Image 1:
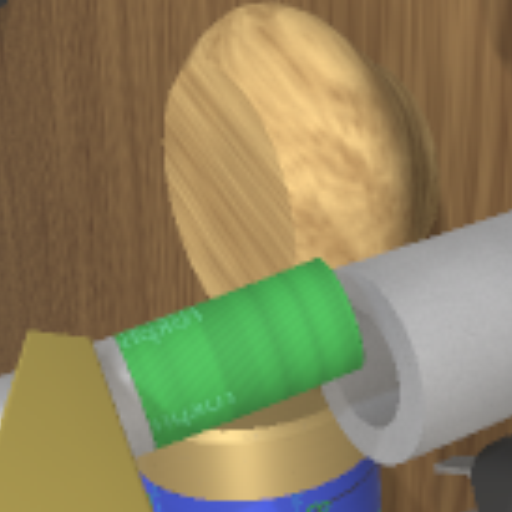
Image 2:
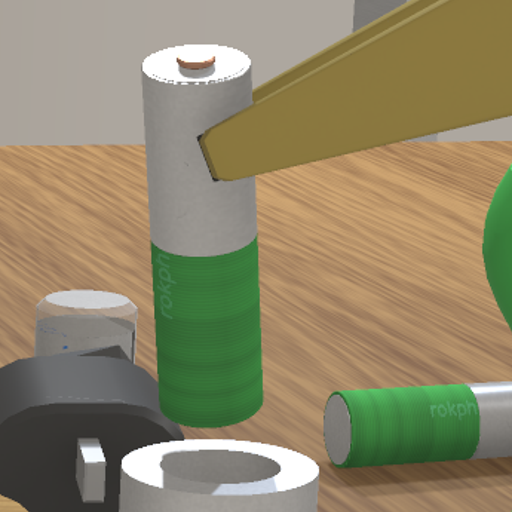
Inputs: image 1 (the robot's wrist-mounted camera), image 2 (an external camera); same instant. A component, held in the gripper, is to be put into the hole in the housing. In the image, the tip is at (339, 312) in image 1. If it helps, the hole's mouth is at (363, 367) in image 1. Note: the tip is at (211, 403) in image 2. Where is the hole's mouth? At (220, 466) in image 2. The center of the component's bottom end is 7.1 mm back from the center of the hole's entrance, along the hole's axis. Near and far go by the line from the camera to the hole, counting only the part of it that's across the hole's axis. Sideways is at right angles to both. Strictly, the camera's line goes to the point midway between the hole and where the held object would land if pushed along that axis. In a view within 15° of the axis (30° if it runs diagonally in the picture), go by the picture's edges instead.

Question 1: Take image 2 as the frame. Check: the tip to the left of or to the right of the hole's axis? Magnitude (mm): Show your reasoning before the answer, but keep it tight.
Tip at (211, 403), hole at (220, 466)
Gap along the axis ≈ 7.1 mm
Pushed straight in, it lands at (209, 442)
Its miss has a component of 12.4 px to the left
Scale that way ≈ 5.77 px/mm
Offset = 12.4 / 5.77 = 2.1 mm
Answer: 2.1 mm left
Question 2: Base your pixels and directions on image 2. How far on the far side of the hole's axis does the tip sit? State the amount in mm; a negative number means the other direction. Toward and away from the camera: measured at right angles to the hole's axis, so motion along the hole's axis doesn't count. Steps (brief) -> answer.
Image 2: tip at (211, 403), hole at (220, 466)
Image 1: tip at (339, 312), hole at (363, 367)
Let g be the gap along the axis, d the offset away from image 2's camera, and s the offset to the right in image 2
s ≈ -2.1 mm
In image 2 it looks 10.9 mm out along the axis: 0.96 g + 0.28 d = 10.9
In image 1 it looks 0.6 mm out along the axis: 0.88 g - 0.42 d - 0.24 s = 0.6
Solving: g = 7.1 mm, d = 14.6 mm
Answer: +14.6
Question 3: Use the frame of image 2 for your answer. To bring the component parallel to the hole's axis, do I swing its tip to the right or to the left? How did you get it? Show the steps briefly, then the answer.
Tip at (211, 403)
50 mm back along its center line: (199, 145)
If it were straight, that would be at (226, 124)
The difference has a component of 24.9 px to the left
At about 5.86 px/mm, that's 24.9 / 5.86 = 4.2 mm
Its rear end leans asin(4.2 / 50) = 5° that way, so its tip points to the right
Answer: Left
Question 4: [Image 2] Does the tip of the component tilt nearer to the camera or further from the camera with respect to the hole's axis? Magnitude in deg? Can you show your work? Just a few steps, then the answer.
If it were straight, the component would be seen about 75° from end-on
It's seen about 61° from end-on
Its rear end leans 75 - 61 = 14° nearer to the camera, so its tip points further from the camera
Answer: 14° further
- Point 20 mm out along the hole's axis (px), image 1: (256, 405)
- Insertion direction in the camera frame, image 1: [0.93, -0.20, 0.31]
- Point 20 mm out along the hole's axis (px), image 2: (226, 352)
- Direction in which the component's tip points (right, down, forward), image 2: [-0.01, 0.92, 0.38]
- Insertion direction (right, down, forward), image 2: [-0.07, 0.99, 0.13]
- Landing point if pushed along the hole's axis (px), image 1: (378, 299)
